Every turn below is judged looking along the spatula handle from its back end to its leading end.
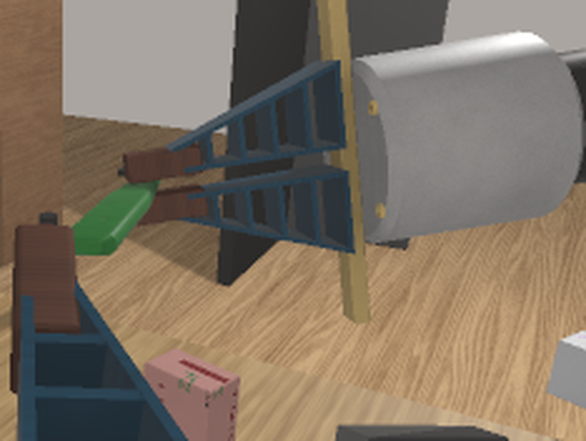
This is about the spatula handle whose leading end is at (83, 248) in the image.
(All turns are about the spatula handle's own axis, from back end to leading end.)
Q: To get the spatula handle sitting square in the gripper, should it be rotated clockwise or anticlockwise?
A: Clockwise
